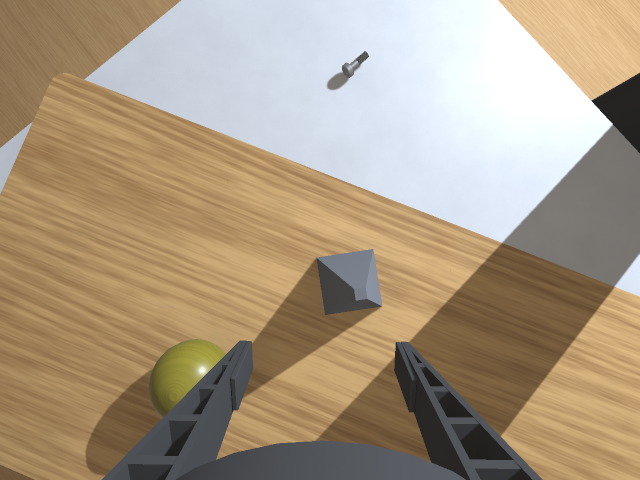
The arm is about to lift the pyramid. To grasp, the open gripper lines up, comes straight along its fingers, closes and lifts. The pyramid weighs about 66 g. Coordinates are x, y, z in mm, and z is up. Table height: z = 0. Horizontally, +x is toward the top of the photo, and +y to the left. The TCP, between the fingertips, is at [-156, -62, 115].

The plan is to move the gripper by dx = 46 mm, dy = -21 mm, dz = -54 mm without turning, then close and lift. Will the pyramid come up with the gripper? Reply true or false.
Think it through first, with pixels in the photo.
Open fingertips: [304, 256] and [407, 256]
Their height above the table: 60 mm
Way in: clear.
Between the pads: nothing. They close 4 mm to the side of it.
Answer: false
